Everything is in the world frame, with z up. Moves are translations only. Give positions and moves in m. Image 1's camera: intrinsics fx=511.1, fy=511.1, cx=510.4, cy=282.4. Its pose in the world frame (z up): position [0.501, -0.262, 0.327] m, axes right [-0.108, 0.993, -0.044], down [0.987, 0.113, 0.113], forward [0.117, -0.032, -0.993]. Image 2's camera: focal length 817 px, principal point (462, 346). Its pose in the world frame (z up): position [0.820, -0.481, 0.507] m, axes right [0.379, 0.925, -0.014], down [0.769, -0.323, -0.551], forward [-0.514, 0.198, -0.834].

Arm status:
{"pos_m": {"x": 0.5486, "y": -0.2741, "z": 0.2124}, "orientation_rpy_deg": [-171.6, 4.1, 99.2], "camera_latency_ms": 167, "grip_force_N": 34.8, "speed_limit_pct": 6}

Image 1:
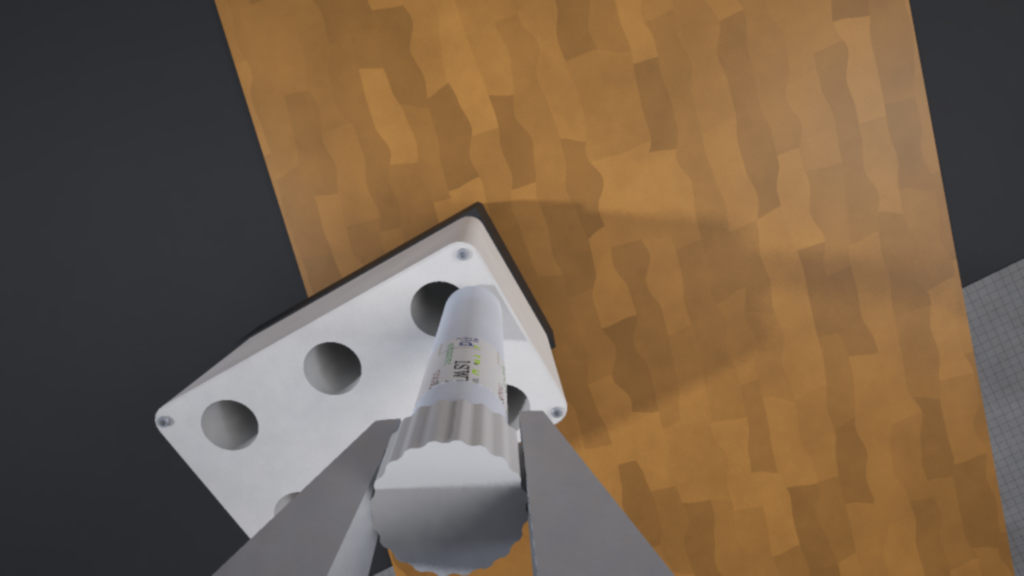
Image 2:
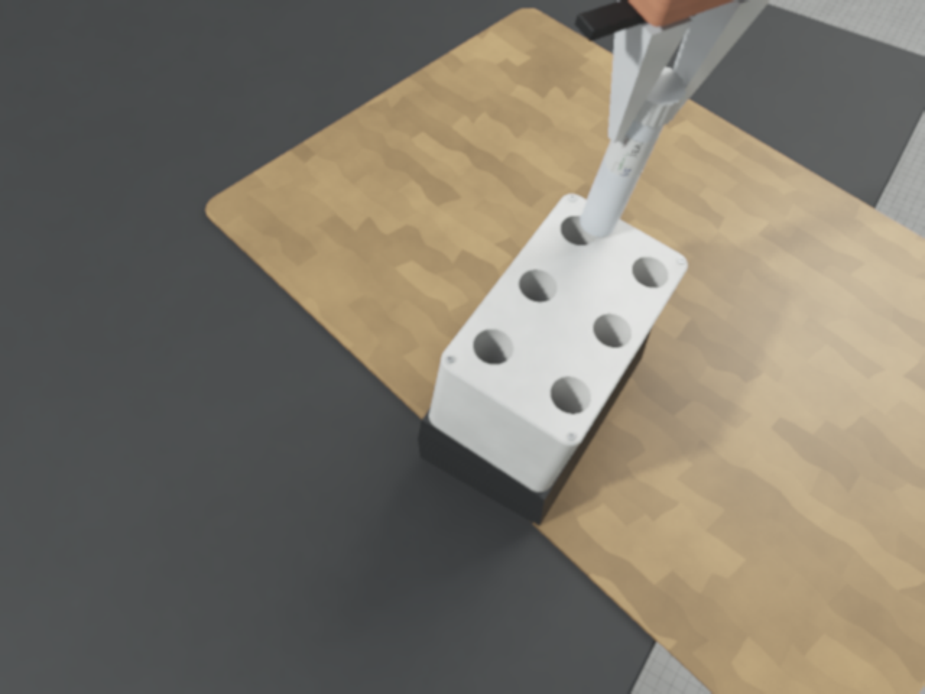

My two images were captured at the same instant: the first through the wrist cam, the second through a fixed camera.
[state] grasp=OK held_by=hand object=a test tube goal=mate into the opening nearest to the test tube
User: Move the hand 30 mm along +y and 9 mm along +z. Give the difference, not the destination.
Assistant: {"x": 0.0000, "y": 0.0300, "z": 0.0090}

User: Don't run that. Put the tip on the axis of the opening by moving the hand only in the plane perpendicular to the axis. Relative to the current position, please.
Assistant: {"x": 0.0006, "y": -0.0129, "z": 0.0011}
